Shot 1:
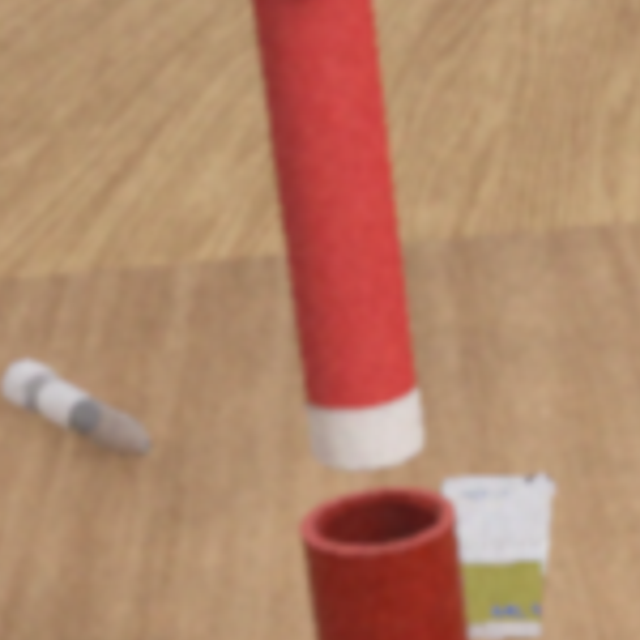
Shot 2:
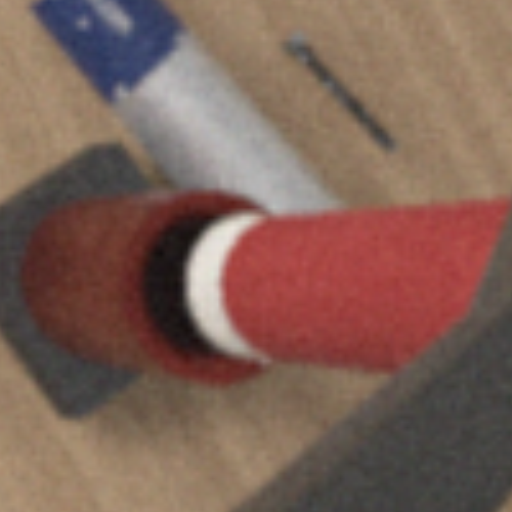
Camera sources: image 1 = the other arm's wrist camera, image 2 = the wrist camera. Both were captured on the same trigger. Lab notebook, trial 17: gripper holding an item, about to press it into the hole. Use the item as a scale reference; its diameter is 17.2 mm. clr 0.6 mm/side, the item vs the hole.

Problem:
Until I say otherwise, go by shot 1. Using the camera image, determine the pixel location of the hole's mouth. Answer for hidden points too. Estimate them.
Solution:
(378, 518)
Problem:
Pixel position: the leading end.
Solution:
(368, 452)
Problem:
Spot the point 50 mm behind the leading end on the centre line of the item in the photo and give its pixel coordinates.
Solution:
(329, 138)
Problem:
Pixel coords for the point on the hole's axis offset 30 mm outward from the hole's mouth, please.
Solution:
(357, 340)
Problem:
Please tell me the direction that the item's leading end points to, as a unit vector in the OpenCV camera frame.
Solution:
[0.06, 0.93, 0.37]
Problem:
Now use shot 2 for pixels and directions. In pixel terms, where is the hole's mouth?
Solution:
(215, 287)
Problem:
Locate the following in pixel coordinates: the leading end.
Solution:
(253, 286)
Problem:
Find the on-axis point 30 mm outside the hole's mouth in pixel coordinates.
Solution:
(317, 291)
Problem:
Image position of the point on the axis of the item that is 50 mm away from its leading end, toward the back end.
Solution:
(467, 291)
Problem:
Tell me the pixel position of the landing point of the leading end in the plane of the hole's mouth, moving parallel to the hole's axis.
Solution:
(217, 285)
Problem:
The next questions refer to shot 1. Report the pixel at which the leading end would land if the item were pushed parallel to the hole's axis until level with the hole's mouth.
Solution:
(376, 518)
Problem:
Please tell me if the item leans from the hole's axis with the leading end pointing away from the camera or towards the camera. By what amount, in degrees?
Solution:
0°
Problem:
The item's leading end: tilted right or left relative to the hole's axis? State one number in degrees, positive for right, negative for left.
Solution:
0
